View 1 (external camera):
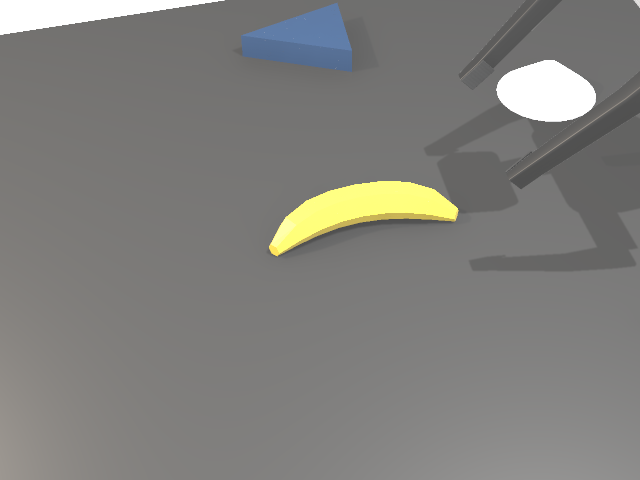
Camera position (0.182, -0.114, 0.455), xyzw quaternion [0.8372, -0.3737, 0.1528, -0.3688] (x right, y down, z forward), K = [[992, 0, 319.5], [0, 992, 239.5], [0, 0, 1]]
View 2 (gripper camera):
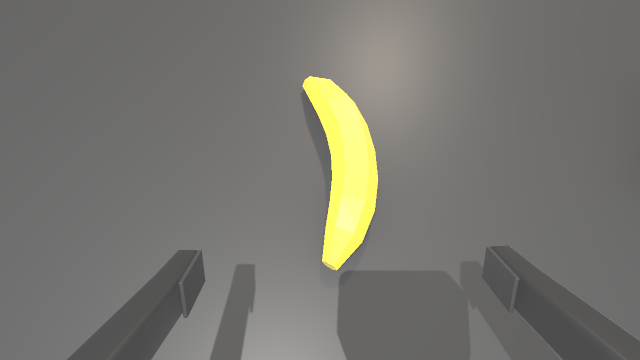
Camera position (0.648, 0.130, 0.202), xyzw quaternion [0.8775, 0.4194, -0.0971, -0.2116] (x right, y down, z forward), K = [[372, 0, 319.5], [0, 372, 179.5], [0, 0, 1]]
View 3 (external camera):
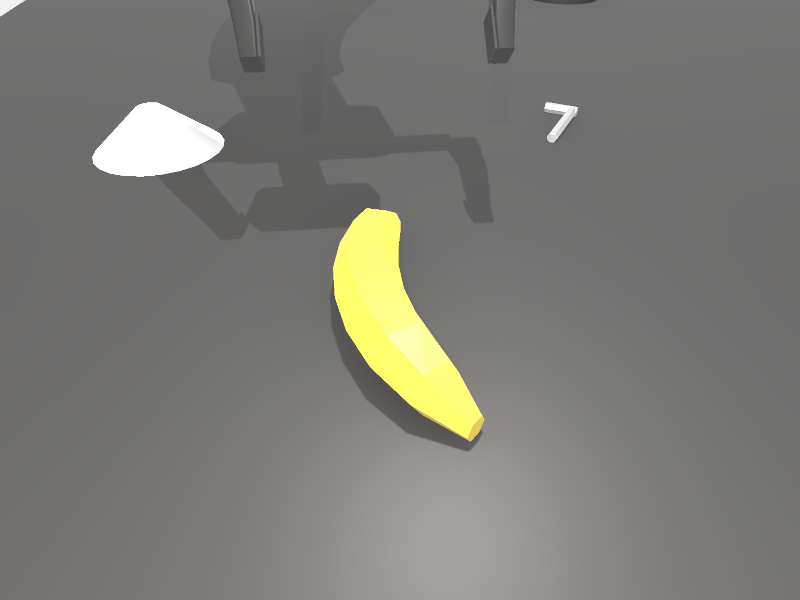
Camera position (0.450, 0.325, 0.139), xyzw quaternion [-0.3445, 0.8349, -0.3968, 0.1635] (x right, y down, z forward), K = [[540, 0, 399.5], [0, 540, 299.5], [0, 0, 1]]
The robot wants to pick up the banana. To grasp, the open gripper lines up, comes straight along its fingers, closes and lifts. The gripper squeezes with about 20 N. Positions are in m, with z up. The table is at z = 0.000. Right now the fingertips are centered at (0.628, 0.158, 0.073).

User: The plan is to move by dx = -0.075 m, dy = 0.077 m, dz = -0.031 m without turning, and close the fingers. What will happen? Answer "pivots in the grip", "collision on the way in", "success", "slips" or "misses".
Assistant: misses
